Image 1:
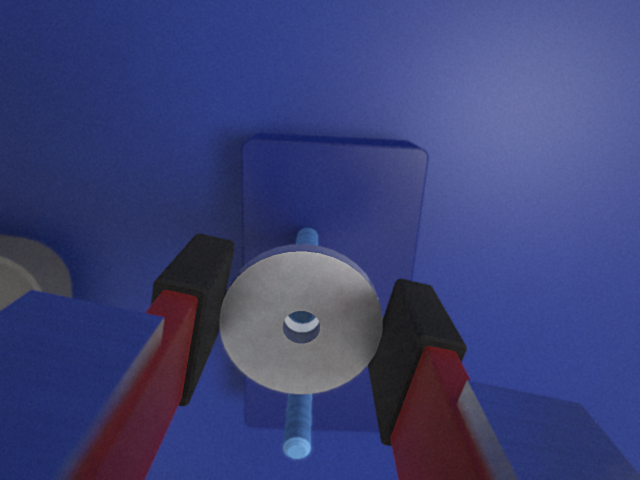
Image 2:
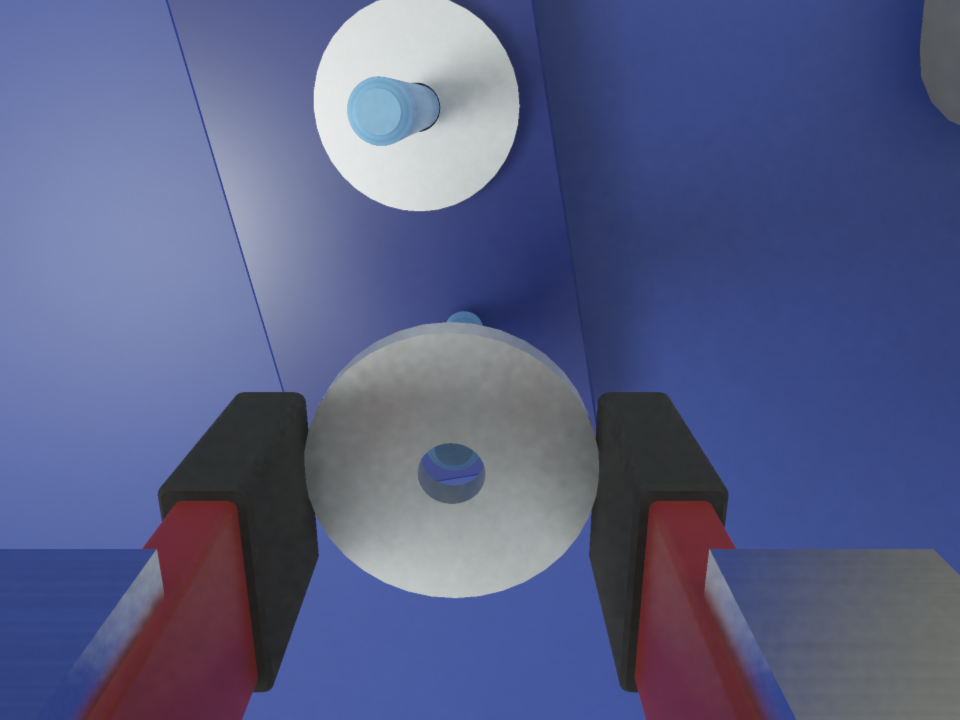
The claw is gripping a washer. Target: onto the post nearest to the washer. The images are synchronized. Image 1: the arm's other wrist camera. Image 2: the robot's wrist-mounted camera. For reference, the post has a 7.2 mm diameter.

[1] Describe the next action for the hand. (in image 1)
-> It's lined up and straight, so push it straight on.
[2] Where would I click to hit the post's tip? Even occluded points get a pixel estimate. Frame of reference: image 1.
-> [302, 312]
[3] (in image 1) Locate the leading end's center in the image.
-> [302, 316]
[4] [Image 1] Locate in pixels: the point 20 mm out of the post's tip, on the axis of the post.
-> [298, 368]
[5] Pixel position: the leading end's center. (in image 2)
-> [453, 456]
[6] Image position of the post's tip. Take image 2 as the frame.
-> [453, 449]
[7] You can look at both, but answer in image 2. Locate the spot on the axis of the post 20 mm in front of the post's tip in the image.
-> [446, 539]
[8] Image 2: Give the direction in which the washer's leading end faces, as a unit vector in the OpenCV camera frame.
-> [0.01, -0.33, 0.94]
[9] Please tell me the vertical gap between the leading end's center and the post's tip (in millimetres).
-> 2 mm
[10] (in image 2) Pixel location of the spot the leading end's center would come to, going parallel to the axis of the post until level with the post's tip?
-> [453, 449]
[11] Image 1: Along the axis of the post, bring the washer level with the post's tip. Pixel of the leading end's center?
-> [302, 312]
